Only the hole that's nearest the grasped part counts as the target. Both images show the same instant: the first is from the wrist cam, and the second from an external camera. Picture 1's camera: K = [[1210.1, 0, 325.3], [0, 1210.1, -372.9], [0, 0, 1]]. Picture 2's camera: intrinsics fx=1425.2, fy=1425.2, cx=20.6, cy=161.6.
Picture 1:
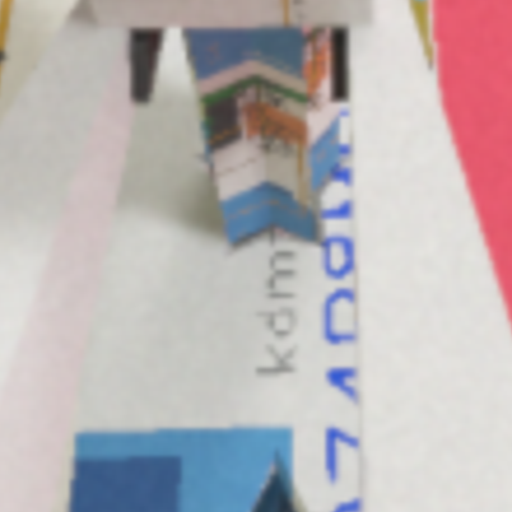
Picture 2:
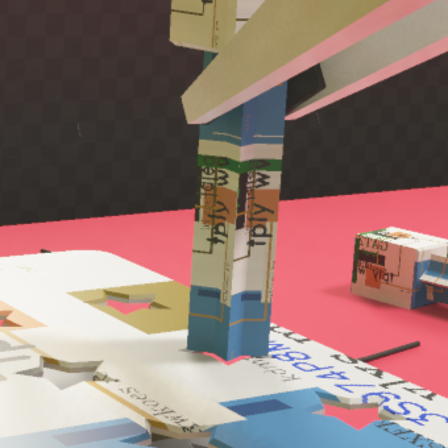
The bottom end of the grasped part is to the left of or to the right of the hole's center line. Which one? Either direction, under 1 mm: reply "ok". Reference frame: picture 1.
ok

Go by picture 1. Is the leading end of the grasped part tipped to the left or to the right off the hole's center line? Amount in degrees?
0°

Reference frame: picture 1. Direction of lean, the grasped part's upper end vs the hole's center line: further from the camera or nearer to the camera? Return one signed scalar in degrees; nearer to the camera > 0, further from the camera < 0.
0
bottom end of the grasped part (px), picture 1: (273, 182)
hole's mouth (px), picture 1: (274, 181)
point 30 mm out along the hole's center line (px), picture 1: (264, 82)
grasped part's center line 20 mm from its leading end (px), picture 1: (266, 120)
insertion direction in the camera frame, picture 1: [0.01, 0.71, 0.71]
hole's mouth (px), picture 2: (227, 349)
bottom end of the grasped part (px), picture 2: (227, 349)
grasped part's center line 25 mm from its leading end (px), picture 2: (234, 239)
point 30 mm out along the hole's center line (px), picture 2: (236, 217)
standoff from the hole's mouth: 0.1 mm
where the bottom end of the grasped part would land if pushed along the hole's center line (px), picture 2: (227, 349)
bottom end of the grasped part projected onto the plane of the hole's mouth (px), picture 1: (273, 183)
